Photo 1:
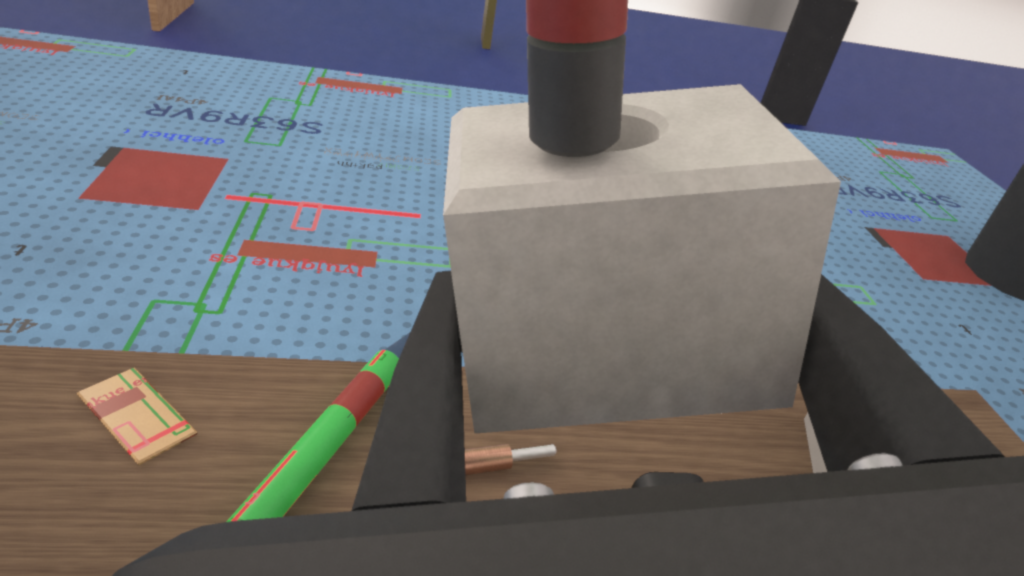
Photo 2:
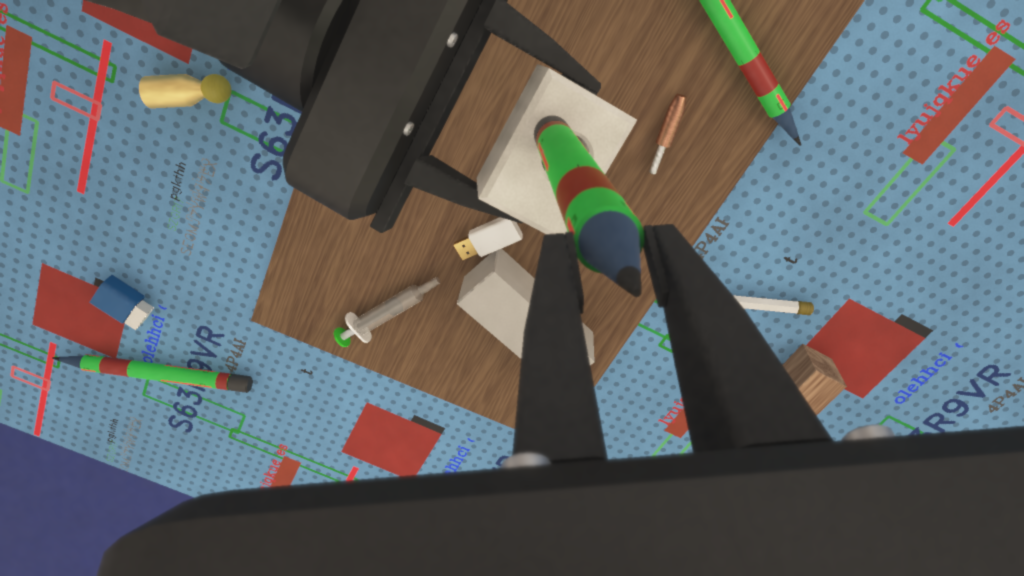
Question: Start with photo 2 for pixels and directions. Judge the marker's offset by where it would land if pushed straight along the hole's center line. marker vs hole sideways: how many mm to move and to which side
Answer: 5 mm, right
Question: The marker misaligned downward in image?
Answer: No
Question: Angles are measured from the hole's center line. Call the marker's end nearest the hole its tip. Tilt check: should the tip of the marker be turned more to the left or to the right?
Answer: left
